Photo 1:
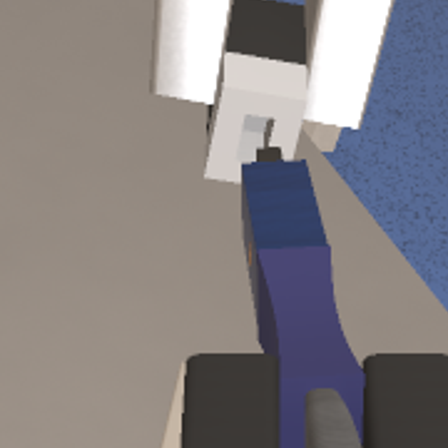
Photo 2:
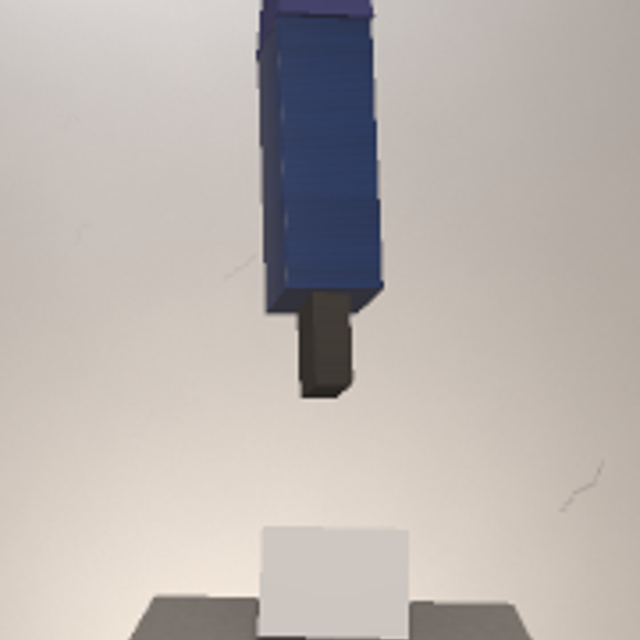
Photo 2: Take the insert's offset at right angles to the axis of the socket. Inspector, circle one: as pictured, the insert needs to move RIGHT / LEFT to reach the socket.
Right

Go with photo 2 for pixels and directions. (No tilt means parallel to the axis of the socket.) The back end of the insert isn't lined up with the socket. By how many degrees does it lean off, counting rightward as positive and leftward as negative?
-4°

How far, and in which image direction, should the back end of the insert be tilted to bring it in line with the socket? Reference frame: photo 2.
4° to the right

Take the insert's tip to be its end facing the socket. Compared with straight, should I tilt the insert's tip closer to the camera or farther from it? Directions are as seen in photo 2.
Closer to the camera.

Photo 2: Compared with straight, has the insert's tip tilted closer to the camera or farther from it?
Farther from the camera.

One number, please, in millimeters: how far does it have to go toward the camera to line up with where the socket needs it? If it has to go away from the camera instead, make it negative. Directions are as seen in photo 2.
-4.0 mm

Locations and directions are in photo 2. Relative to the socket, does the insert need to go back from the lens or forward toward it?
Back from the lens, 4.0 mm.

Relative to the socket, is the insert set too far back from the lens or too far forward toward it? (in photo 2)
Too far forward toward the lens, 4.0 mm.
